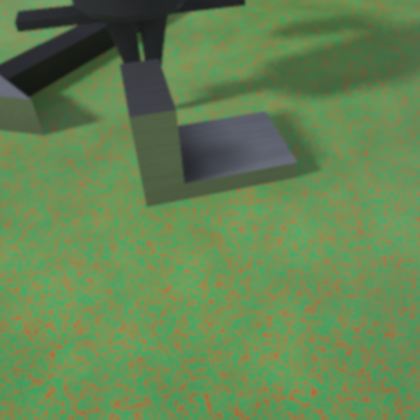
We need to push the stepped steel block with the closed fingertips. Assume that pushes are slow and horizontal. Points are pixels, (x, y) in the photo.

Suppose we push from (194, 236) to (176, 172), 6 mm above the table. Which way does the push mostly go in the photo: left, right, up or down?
up

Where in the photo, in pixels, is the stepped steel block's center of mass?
(182, 139)

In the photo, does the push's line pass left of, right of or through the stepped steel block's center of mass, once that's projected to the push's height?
Left of it

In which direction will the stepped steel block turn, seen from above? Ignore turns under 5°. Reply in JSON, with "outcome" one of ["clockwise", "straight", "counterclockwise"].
{"outcome": "clockwise"}
